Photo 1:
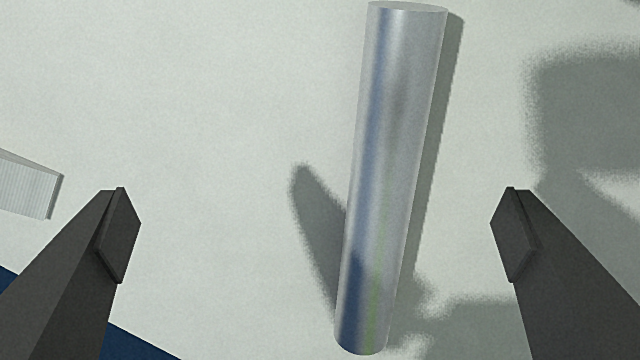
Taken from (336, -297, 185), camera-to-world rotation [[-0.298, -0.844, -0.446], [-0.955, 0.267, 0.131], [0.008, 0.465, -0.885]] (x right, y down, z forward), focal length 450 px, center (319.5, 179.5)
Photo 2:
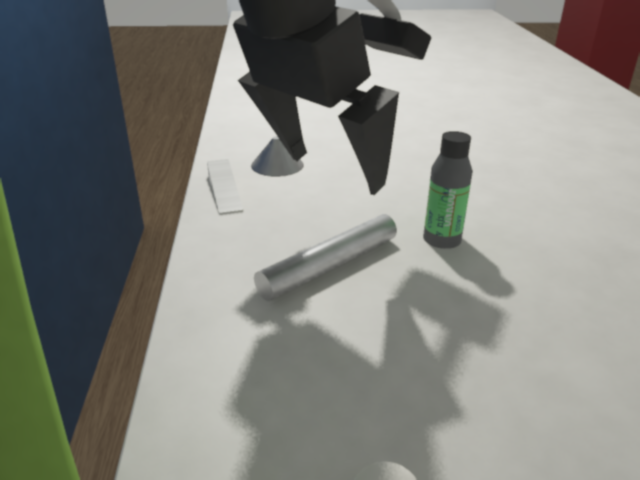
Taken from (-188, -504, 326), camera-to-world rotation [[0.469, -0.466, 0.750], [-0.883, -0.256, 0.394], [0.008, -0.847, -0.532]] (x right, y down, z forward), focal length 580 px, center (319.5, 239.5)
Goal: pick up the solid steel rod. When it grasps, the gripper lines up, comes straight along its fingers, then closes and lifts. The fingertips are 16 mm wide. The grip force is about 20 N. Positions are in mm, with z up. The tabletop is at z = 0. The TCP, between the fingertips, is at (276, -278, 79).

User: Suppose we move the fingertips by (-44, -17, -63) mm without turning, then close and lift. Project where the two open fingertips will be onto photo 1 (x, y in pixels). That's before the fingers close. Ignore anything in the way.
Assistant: (269, 202) and (496, 202)

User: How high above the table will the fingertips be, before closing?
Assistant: 16 mm

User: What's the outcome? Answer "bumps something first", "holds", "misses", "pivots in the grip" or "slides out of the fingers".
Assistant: holds
